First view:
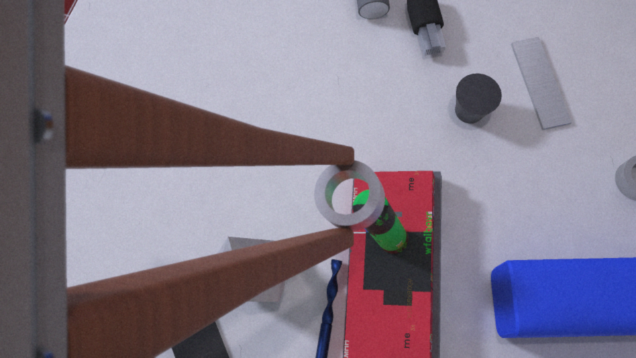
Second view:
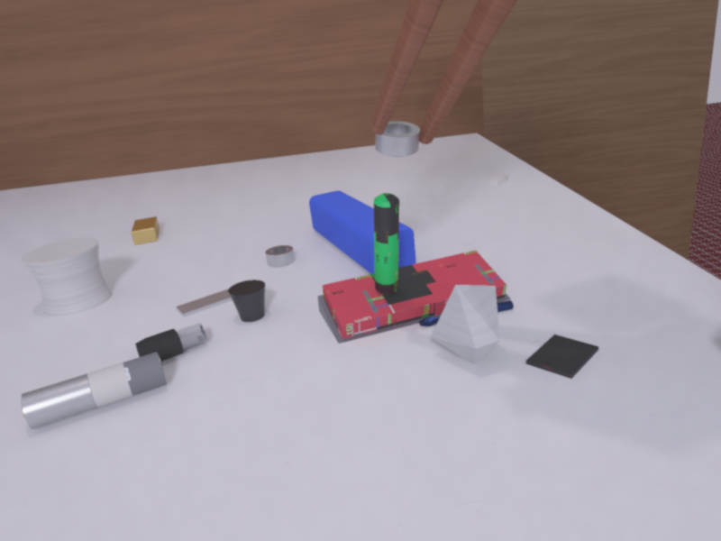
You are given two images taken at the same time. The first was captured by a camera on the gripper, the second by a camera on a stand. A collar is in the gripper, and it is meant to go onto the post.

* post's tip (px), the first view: (369, 205)
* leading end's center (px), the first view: (353, 199)
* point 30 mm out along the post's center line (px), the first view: (352, 182)
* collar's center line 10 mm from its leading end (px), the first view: (346, 192)
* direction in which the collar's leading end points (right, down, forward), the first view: [0.26, 0.27, 0.93]
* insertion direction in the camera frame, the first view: [0.27, 0.31, 0.91]
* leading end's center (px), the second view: (396, 148)
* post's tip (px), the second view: (386, 197)
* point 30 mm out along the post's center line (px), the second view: (386, 146)
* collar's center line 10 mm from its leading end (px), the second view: (397, 129)
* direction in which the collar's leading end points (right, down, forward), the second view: [-0.02, 0.82, 0.57]
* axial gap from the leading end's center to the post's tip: 28 mm
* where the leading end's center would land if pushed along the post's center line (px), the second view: (396, 195)
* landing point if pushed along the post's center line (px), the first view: (368, 219)
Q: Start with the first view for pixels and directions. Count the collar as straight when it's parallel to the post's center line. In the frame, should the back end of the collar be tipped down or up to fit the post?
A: up
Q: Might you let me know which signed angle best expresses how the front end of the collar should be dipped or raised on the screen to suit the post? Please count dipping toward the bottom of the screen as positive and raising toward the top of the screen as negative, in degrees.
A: +3°
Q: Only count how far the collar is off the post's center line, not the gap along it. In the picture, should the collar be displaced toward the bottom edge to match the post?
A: No
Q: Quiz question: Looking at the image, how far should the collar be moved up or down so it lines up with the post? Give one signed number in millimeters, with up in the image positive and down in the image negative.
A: +6 mm
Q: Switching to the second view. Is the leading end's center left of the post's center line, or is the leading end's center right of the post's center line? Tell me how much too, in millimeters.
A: right, 5 mm
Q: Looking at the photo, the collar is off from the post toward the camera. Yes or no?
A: No
